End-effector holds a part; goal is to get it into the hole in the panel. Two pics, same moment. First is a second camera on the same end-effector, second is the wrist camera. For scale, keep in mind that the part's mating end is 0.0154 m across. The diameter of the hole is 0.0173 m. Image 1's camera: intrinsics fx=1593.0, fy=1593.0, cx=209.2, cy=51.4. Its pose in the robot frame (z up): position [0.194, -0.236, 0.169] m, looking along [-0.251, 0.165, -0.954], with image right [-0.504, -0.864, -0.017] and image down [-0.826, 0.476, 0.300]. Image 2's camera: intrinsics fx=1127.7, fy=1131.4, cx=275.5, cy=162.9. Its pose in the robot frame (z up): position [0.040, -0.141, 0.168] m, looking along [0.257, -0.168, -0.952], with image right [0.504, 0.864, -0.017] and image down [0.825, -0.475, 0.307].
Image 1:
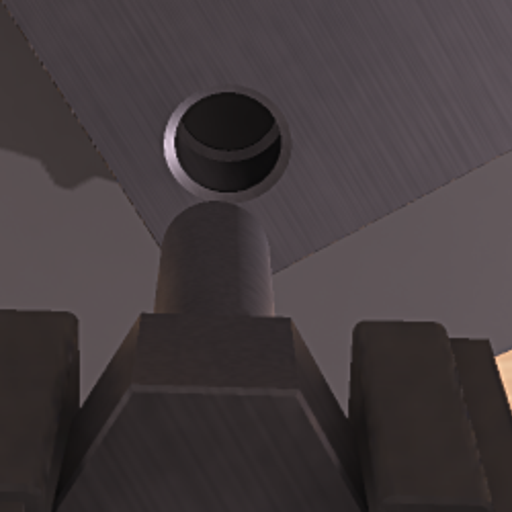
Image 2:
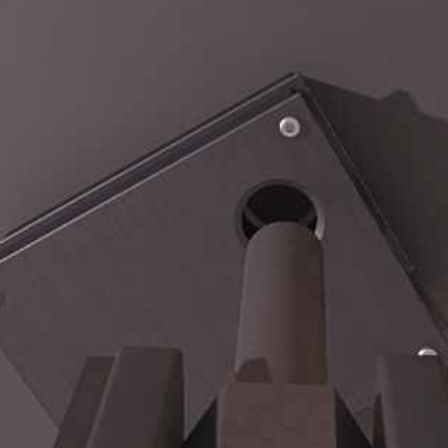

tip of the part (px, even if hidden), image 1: (215, 248)
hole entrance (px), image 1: (227, 144)
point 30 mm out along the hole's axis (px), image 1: (226, 219)
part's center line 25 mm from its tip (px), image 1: (214, 309)
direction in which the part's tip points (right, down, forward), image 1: [0.01, -0.19, 0.98]
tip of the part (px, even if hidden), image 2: (285, 251)
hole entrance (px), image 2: (279, 221)
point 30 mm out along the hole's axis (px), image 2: (277, 275)
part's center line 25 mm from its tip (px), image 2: (282, 318)
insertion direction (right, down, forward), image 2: [0.02, -0.31, 0.95]
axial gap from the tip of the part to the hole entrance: 29.2 mm
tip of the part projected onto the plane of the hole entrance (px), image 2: (286, 201)
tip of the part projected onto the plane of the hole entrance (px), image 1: (217, 172)
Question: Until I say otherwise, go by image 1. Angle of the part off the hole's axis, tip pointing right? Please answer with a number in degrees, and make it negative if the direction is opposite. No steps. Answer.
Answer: -0.3
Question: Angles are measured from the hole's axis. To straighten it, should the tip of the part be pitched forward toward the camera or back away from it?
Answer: The tip should be pitched forward toward the camera.
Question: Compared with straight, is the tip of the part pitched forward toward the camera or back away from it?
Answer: The tip is pitched back away from the camera.
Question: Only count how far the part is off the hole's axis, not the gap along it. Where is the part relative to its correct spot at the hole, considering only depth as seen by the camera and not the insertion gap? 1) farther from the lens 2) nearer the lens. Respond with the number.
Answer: 1
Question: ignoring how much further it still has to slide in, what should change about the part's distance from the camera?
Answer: make it closer
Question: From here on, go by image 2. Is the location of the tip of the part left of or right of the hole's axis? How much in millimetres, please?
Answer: 1.5 mm right
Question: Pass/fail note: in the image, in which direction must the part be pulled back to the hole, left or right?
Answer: Left
